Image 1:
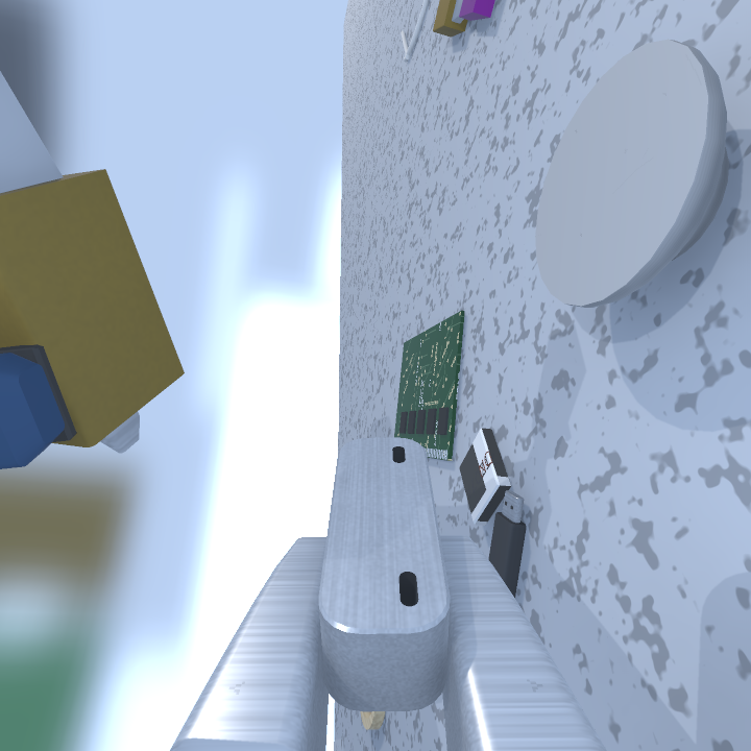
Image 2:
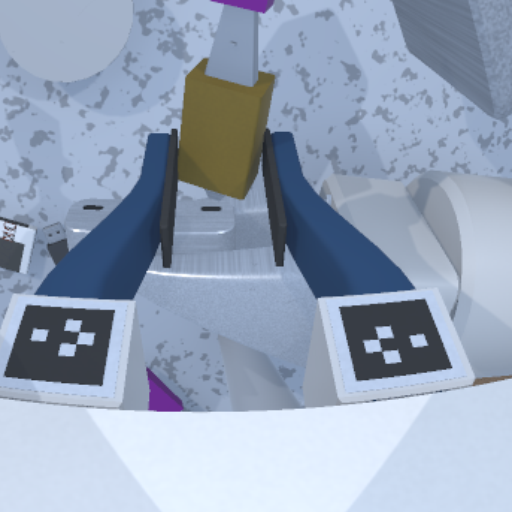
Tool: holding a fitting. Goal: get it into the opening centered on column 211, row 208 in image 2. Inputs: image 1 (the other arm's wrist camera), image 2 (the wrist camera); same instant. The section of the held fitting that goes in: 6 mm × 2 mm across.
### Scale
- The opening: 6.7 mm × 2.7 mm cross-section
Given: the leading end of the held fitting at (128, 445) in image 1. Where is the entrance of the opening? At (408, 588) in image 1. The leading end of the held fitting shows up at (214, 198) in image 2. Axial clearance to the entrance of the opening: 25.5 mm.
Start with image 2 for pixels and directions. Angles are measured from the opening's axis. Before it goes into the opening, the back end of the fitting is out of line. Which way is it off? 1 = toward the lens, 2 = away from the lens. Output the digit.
1

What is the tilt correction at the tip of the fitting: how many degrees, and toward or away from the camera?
8° toward the camera

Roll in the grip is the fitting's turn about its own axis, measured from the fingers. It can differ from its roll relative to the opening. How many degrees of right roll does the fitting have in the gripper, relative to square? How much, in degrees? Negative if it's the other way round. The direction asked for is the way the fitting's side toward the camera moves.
-21

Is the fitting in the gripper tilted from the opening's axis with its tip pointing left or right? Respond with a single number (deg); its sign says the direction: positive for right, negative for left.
-7

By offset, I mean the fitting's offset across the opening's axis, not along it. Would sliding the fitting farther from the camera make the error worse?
No

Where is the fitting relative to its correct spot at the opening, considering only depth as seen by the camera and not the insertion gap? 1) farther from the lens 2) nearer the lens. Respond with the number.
2

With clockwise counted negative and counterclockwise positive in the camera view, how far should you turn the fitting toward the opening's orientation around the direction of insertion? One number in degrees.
+20°

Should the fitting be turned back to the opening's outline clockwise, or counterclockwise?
counterclockwise
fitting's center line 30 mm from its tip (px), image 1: (14, 208)
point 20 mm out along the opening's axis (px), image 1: (409, 473)
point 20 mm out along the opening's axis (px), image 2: (210, 151)
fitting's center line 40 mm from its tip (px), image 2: (236, 39)
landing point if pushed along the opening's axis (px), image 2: (215, 282)
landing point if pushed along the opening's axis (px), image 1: (163, 596)

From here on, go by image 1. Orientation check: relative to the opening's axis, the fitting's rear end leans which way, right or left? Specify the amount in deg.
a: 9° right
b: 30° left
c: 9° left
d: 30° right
c

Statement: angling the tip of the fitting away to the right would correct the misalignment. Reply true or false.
false
